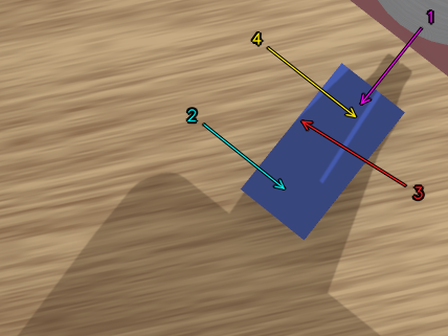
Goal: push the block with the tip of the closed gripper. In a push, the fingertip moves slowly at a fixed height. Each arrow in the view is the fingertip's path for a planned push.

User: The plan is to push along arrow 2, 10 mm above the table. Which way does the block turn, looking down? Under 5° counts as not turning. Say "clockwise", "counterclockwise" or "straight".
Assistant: counterclockwise
